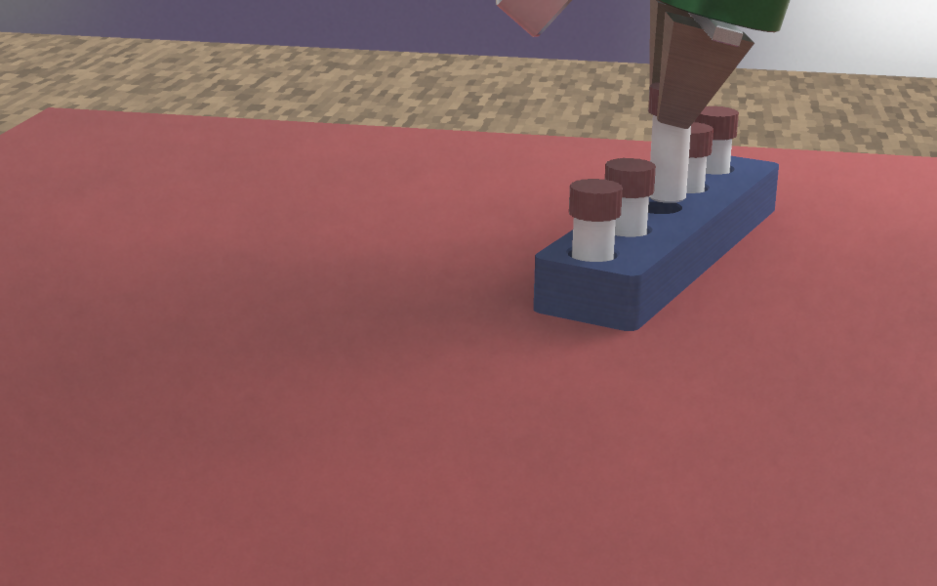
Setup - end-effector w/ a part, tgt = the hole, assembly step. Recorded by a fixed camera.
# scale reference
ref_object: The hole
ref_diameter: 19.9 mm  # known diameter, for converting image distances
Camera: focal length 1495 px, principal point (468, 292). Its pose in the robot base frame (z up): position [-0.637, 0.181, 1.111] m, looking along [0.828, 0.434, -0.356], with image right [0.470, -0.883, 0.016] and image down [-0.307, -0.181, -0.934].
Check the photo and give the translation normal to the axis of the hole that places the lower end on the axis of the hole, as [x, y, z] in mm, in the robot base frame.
[-3.6, 2.7, 0.0]
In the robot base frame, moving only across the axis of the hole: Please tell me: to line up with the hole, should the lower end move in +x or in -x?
-x
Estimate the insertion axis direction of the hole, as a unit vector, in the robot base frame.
[0.00, 0.00, -1.00]
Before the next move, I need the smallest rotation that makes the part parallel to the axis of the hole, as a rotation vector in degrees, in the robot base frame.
[0, -1, 0]
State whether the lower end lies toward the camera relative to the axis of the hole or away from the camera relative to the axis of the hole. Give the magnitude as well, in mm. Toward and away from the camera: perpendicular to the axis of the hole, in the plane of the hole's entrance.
Away, 2.4 mm
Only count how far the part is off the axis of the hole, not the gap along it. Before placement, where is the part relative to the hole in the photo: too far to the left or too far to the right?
It's too far to the right.
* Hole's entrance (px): (657, 206)
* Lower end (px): (667, 198)
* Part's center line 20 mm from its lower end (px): (669, 154)
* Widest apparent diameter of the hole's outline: 45 px
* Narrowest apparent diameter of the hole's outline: 13 px
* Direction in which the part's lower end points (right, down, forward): [-0.01, 0.94, 0.34]
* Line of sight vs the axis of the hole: 72.7°
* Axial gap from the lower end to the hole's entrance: 3.5 mm
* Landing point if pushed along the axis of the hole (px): (666, 205)
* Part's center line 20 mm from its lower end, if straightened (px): (669, 154)
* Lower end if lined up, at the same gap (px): (658, 199)
